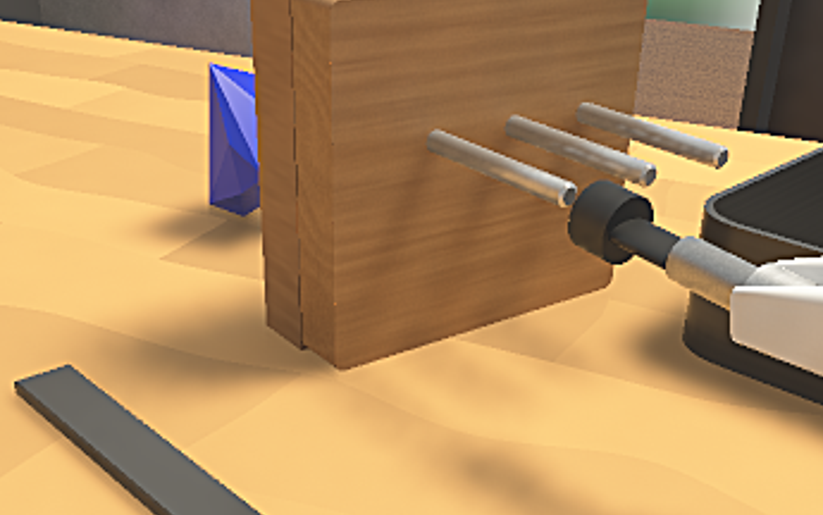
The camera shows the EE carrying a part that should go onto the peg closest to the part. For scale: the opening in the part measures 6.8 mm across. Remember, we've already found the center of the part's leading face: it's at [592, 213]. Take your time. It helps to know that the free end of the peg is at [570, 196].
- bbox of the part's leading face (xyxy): [566, 179, 618, 246]
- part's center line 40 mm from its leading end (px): [724, 279]
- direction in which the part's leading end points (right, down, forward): [-0.61, -0.47, 0.64]
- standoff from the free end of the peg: 7 mm
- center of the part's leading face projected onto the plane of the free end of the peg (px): [573, 205]
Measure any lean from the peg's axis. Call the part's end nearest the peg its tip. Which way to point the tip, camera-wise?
Away from the camera.
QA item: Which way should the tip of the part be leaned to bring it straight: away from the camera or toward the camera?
The tip should be leaned 3° away from the camera.
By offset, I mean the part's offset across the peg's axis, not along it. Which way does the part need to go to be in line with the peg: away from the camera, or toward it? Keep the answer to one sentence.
It needs to go toward the camera.
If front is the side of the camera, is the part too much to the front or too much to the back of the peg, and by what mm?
Too much to the back, 2 mm.
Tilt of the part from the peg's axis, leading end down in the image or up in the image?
up
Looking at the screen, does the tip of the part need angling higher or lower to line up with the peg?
Lower
